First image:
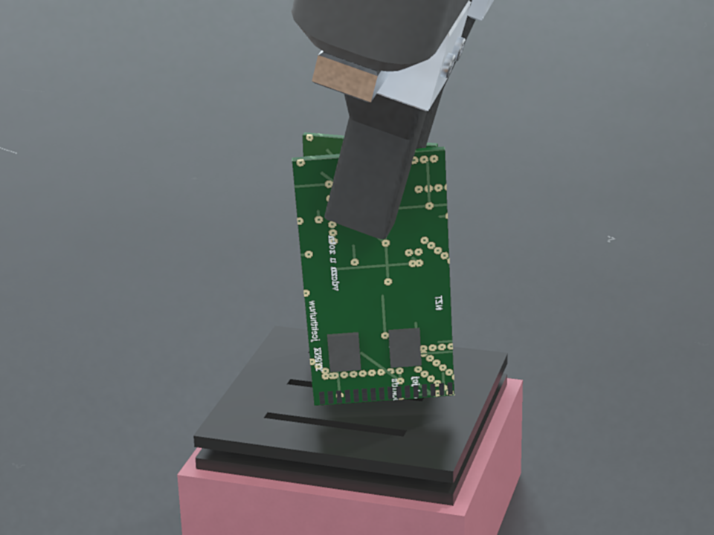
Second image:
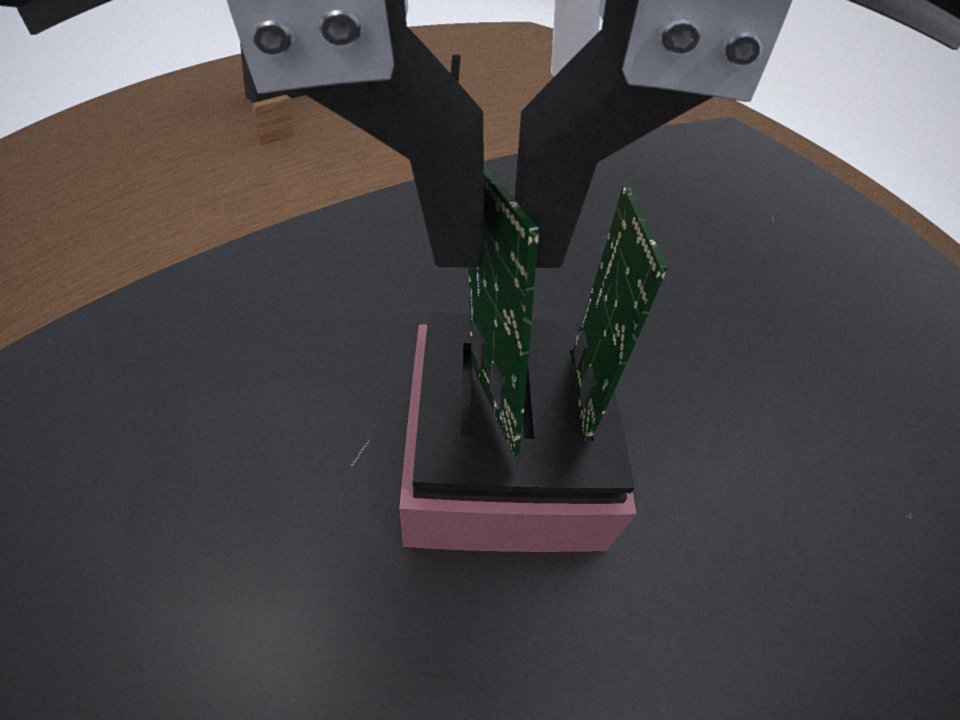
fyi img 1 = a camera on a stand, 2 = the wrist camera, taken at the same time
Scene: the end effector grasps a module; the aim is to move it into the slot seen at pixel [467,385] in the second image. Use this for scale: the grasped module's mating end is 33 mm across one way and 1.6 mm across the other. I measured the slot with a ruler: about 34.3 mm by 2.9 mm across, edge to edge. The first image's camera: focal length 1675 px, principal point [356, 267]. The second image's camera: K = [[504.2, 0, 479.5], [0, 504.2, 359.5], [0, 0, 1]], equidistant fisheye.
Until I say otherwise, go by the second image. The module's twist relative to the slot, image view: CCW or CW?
CCW
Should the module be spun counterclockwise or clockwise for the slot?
Clockwise
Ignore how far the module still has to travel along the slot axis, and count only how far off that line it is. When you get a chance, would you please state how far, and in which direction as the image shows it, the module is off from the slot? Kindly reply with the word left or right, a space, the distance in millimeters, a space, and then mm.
right 8 mm
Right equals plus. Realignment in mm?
-8 mm
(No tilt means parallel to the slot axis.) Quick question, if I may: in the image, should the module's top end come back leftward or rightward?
It should come back 6° rightward.
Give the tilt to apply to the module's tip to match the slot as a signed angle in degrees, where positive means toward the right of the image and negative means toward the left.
-6°
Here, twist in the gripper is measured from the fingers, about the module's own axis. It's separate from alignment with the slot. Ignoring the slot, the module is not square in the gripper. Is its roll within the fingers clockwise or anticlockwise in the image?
Anticlockwise
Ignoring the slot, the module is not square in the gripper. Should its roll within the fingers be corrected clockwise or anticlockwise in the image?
Clockwise
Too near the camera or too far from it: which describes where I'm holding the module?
Too near the camera.
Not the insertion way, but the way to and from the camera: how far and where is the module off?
9 mm too close to the camera
